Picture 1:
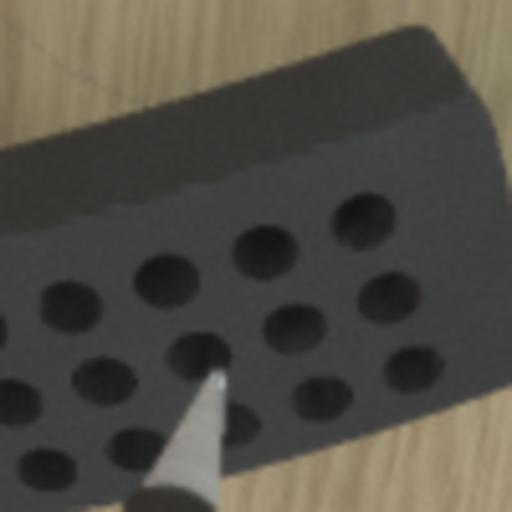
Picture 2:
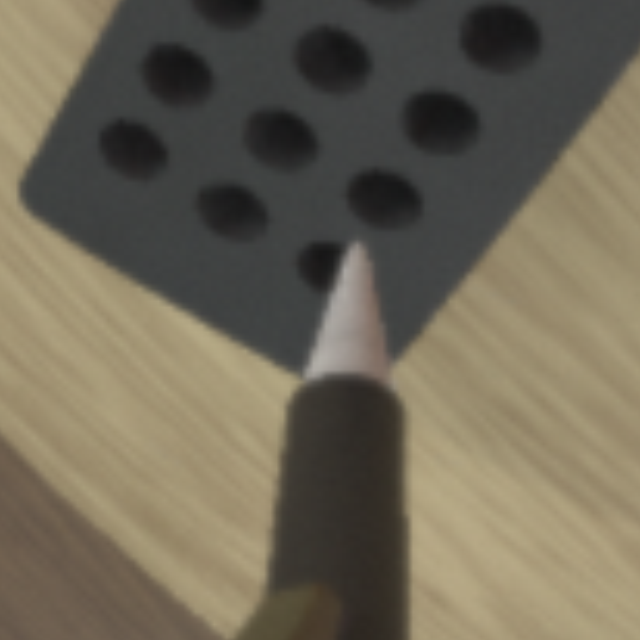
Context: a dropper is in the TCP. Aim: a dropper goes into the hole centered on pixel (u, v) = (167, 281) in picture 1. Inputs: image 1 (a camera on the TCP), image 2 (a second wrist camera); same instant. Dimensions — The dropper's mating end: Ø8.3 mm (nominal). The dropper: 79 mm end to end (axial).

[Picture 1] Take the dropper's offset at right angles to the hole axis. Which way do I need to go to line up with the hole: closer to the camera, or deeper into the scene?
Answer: Closer to the camera.
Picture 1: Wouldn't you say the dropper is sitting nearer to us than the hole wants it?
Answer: No
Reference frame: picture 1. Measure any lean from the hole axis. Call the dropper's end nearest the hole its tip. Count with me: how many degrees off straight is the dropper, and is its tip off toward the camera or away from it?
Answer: 4.7 degrees, away from the camera.
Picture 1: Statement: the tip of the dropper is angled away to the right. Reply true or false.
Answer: true
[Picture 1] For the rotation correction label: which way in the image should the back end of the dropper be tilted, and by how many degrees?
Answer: Right, 13.1°
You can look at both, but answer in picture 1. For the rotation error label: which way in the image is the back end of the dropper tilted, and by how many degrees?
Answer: Left, 13.1°
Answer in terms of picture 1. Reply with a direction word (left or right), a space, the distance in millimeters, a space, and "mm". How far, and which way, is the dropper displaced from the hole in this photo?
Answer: right 5 mm
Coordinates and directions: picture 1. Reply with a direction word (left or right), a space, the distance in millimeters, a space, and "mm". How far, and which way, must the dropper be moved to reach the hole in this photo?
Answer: left 5 mm
